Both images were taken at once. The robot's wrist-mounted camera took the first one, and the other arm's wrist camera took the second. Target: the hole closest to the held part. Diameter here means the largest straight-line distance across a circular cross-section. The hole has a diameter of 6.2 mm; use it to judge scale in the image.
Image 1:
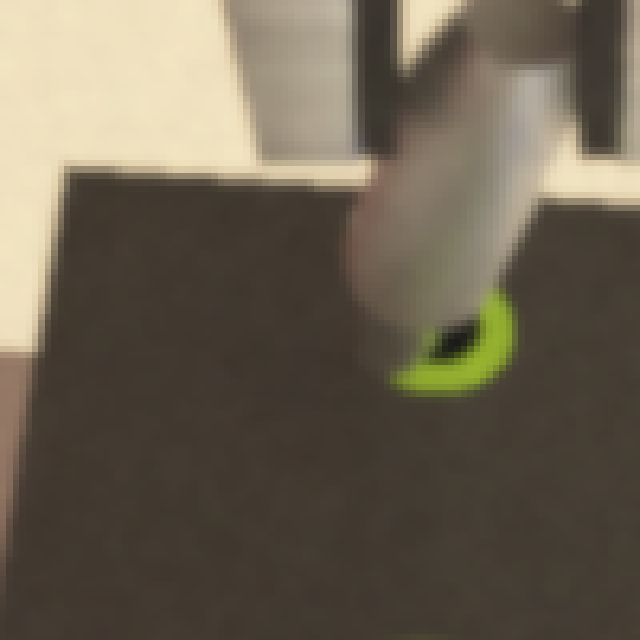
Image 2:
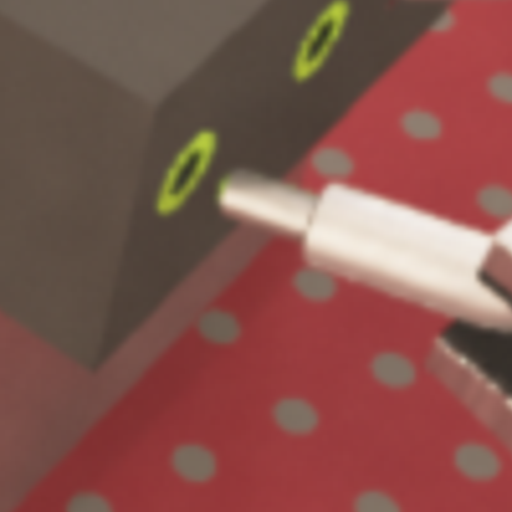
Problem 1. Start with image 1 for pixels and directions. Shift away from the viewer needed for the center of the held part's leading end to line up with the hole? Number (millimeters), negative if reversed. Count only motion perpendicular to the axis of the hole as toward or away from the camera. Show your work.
Image 1: leading end at (384,341), hole at (434,326)
Image 2: leading end at (224,188), hole at (186,172)
Let g be the gap along the axis, d the offset away from image 1's camera, and s the offset to the right in image 1
s ≈ -3.0 mm
In image 1 it looks -1.3 mm out along the axis: 0.59 g + 0.81 d + 0.01 s = -1.3
In image 2 it looks 4.4 mm out along the axis: 0.96 g - 0.19 d - 0.19 s = 4.4
Solving: g = 3.2 mm, d = -3.9 mm
Answer: +3.9
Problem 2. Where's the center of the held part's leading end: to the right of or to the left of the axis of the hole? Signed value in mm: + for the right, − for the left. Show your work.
Leading end at (384,341), hole at (434,326)
Gap along the axis ≈ 3.2 mm
Pushed straight in, it lands at (381,371)
Its miss has a component of 46.8 px to the left
Scale that way ≈ 15.79 px/mm
Offset = 46.8 / 15.79 = 3.0 mm
Answer: -3.0
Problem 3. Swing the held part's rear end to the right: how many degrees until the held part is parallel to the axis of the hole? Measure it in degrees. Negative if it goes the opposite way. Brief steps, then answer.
Leading end at (384,341)
30 mm back along its center line: (491,92)
If it were straight, that would be at (422,9)
The difference has a component of 78.7 px to the right
At about 19.15 px/mm, that's 78.7 / 19.15 = 4.1 mm
Its rear end leans asin(4.1 / 30) = 8° that way, so its leading end points to the left
Answer: -8
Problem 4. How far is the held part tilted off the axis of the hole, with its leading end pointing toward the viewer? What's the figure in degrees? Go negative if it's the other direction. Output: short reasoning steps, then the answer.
If it were straight, the held part would be seen about 36° from end-on
It's seen about 28° from end-on
Its rear end leans 36 - 28 = 8° toward the viewer, so its leading end points away from the viewer
Answer: -8
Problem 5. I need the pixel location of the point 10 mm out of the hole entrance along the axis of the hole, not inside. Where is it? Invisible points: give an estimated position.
(447,229)
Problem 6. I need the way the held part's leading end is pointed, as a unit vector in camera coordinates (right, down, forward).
[-0.22, 0.52, 0.83]
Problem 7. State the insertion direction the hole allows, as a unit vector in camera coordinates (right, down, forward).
[-0.10, 0.66, 0.74]
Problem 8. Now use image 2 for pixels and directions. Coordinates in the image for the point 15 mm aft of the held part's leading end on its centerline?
(356,235)
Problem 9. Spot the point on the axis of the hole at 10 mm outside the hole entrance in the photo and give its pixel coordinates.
(264,220)
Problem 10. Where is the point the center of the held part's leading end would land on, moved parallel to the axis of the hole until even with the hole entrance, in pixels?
(199,173)
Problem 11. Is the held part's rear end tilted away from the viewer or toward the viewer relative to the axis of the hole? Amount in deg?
Away, 1°
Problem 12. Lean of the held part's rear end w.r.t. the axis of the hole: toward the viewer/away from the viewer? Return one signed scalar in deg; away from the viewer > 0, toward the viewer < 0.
+1
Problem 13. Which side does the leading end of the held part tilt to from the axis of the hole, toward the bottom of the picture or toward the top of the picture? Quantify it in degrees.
Down, 12°
